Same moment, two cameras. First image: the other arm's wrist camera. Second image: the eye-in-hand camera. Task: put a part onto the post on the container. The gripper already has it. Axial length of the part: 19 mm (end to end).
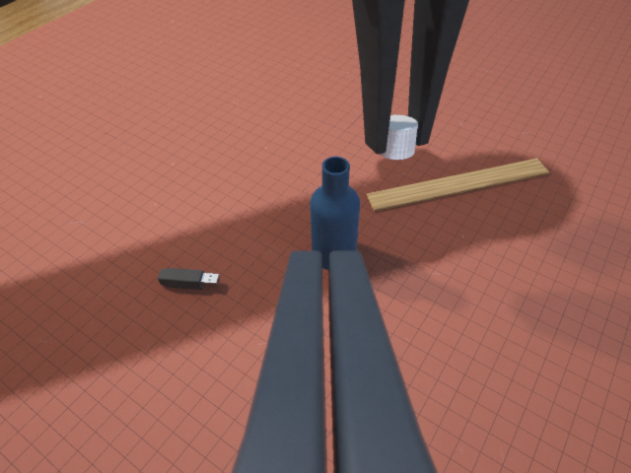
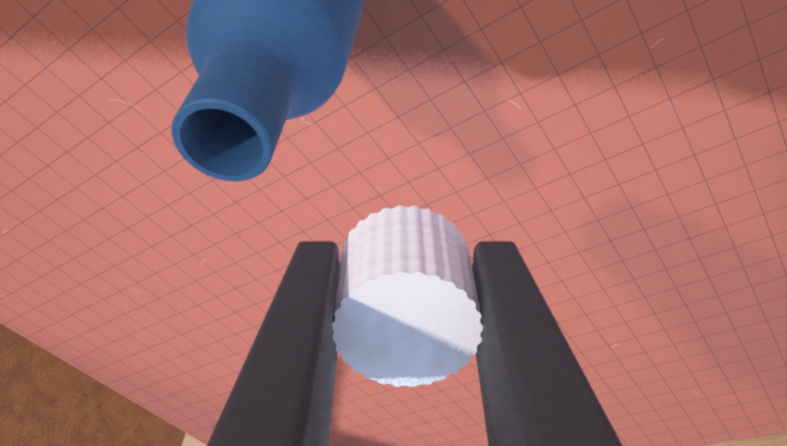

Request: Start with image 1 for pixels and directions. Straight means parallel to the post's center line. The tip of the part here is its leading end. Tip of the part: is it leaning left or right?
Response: Right.
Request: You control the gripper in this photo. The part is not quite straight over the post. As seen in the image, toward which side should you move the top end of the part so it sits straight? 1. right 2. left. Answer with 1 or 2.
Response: 1
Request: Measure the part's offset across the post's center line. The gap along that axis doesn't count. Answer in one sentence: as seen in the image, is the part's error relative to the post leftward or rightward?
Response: Its error is rightward.
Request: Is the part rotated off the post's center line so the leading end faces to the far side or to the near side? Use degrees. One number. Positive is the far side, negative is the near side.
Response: -13.4
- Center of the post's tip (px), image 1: (335, 165)
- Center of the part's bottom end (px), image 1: (395, 151)
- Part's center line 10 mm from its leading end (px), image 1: (397, 136)
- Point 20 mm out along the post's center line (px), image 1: (336, 140)
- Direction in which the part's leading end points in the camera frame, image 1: [0.02, 0.80, 0.60]
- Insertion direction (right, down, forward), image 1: [0.02, 0.64, 0.77]
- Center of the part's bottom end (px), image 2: (405, 261)
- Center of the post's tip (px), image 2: (221, 143)
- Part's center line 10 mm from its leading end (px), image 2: (406, 296)
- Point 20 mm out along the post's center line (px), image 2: (184, 220)
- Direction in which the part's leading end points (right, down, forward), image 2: [0.00, -0.52, 0.85]
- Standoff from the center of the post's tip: 12.2 mm
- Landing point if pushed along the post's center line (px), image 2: (409, 214)
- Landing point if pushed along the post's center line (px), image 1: (393, 165)
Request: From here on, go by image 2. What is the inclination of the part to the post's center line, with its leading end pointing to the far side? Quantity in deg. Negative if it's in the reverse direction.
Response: +13.5
